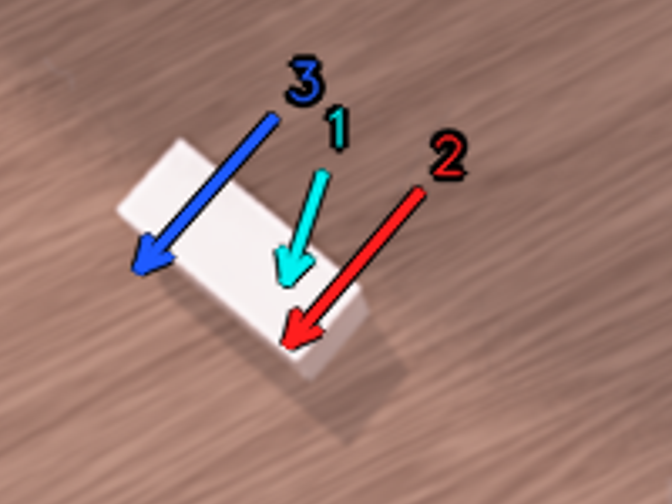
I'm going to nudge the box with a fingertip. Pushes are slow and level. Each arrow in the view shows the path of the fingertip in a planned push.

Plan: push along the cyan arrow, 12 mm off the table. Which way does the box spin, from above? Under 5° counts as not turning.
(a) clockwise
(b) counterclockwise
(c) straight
a

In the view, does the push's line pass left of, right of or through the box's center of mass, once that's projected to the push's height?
Right of it

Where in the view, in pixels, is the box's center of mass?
(246, 262)

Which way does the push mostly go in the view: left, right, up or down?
down

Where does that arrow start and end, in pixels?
From (322, 175) to (286, 280)
